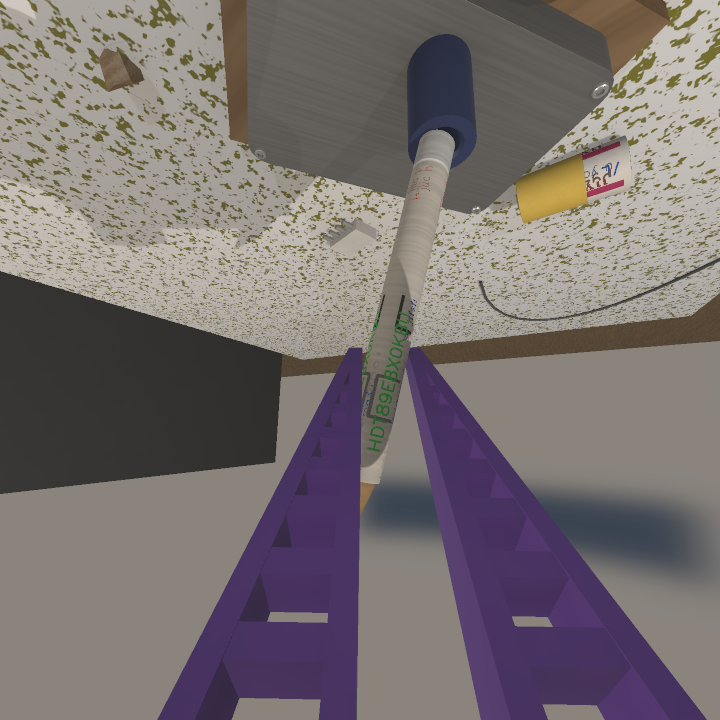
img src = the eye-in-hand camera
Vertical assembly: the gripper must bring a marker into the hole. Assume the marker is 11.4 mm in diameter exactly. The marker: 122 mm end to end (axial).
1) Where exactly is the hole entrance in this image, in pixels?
(441, 146)
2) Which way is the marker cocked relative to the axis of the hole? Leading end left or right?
right
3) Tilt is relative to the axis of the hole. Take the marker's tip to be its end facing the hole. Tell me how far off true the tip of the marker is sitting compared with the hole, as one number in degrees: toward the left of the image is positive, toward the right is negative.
-13°
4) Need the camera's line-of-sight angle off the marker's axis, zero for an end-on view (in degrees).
44
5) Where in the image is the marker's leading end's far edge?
(437, 155)
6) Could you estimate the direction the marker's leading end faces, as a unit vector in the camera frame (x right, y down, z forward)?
[0.24, -0.95, 0.19]
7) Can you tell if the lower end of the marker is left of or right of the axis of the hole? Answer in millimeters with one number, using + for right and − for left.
-1.3
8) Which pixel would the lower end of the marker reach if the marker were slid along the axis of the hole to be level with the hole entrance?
(437, 140)
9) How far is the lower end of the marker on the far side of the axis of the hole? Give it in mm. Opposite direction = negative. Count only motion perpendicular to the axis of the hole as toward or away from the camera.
-2.7
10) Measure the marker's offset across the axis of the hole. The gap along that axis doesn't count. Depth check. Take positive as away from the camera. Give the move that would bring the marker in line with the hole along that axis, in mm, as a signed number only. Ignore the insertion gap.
+2.7
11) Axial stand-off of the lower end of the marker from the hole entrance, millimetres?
1.2 mm
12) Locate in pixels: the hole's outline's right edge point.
(460, 142)
